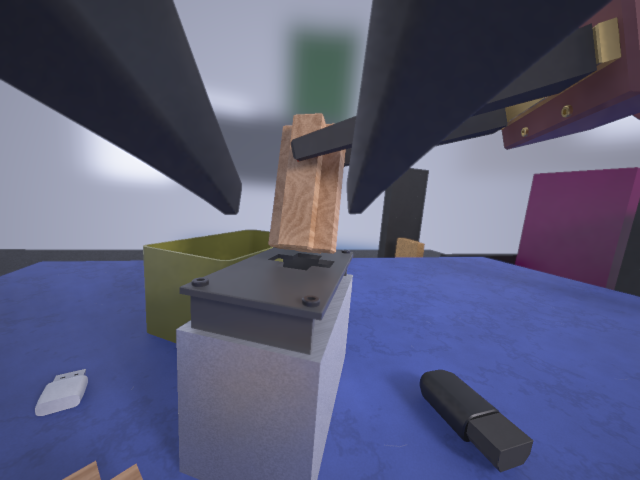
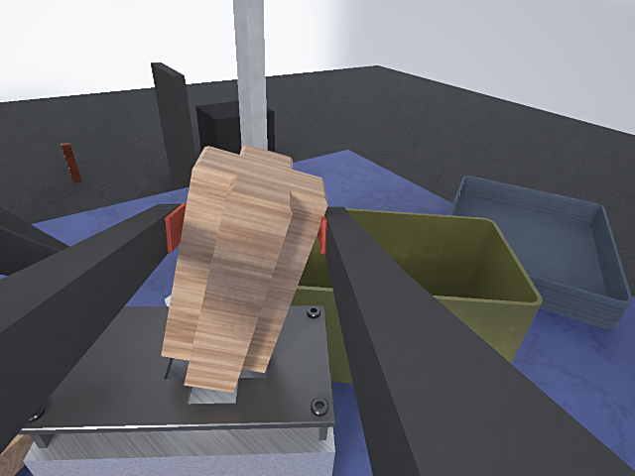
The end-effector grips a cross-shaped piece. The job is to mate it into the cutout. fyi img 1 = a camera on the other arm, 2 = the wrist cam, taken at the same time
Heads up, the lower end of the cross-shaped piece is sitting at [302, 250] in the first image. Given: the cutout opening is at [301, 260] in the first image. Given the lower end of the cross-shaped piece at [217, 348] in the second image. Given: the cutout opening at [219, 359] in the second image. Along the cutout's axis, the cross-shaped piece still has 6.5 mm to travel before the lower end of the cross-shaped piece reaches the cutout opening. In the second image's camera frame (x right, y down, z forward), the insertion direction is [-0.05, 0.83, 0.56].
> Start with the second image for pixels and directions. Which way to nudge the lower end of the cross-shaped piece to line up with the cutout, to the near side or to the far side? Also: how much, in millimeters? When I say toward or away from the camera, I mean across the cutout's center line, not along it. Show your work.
The second image: tip at [217, 348], cutout at [219, 359]
The first image: tip at [302, 250], cutout at [301, 260]
Let g be the gap along the axis, d the offset away from the second image's camera, and s the offset to the right in the second image
s ≈ -0.1 mm
In the second image it looks 4.1 mm out along the axis: 0.64 g + 0.77 d = 4.1
In the first image it looks 6.3 mm out along the axis: 0.97 g + 0.01 d + 0.25 s = 6.3
Solving: g = 6.5 mm, d = -0.1 mm
=> 0.1 mm to the far side
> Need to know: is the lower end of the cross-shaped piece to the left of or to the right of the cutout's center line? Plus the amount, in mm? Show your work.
Tip at [217, 348], cutout at [219, 359]
Gap along the axis ≈ 6.5 mm
Pushed straight in, it lands at [218, 359]
Its miss has a component of 0.2 px left
Scale that way ≈ 2.59 px/mm
Offset = 0.2 / 2.59 = 0.1 mm
=> 0.1 mm left
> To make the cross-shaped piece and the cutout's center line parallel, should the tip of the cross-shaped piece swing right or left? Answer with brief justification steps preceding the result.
Tip at [217, 348]
50 mm back along its center line: [245, 247]
If it were straight, that would be at [202, 245]
The difference has a component of 41.5 px right
At about 3.15 px/mm, that's 41.5 / 3.15 = 13.2 mm
Its tail end leans asin(13.2 / 50) = 15° that way, so its tip points left
=> right
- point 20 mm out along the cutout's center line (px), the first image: [303, 228]
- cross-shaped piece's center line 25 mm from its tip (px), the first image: [306, 210]
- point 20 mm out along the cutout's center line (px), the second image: [214, 324]
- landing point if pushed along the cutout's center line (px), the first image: [301, 260]
